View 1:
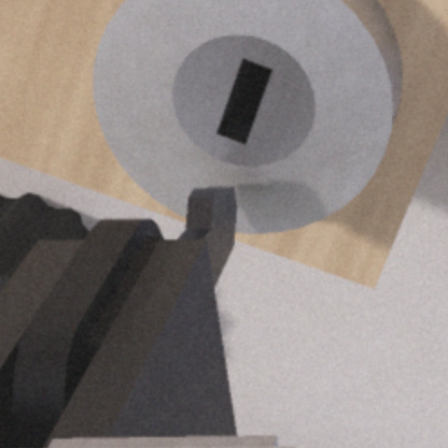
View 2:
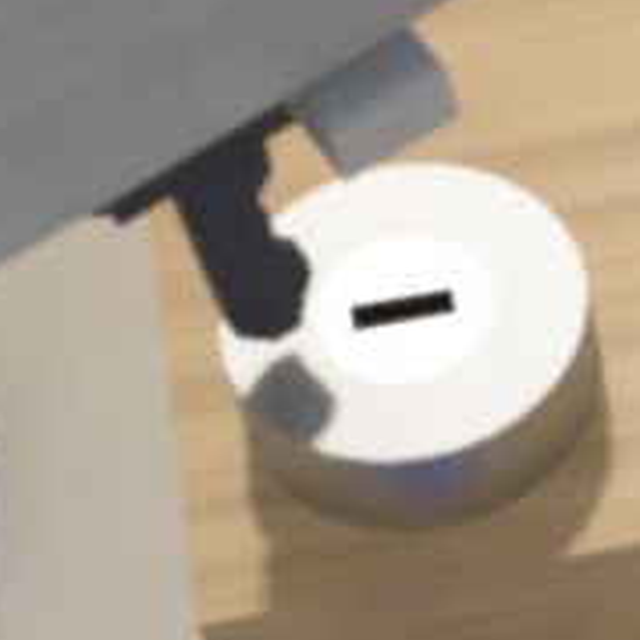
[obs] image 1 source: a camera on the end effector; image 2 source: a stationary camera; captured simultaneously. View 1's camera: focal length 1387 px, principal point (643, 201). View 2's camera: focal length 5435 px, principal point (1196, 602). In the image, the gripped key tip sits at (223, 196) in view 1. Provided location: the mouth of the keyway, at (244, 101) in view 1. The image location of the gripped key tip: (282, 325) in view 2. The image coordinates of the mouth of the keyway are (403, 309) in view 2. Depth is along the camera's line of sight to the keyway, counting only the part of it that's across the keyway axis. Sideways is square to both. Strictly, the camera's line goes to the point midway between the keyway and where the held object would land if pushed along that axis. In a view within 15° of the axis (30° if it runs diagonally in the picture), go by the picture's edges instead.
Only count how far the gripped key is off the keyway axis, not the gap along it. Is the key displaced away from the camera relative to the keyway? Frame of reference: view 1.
Yes
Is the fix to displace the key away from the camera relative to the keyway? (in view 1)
No
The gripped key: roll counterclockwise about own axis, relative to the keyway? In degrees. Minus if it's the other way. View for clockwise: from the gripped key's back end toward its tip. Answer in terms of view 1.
24
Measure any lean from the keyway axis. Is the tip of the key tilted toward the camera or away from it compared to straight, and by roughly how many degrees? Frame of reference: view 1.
Toward the camera, 4°
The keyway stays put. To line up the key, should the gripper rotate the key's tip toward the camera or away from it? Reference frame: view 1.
Rotate the tip 4° away from the camera.
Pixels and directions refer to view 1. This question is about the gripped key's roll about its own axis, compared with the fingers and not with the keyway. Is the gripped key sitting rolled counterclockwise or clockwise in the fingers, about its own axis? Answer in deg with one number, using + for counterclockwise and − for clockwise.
0
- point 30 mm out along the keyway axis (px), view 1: (169, 227)
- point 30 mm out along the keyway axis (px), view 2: (341, 75)
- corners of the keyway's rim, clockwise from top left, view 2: (346, 304), (455, 284), (459, 315), (351, 334)
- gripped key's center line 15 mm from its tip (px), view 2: (236, 213)
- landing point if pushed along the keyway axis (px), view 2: (288, 344)
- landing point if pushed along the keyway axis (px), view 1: (229, 186)
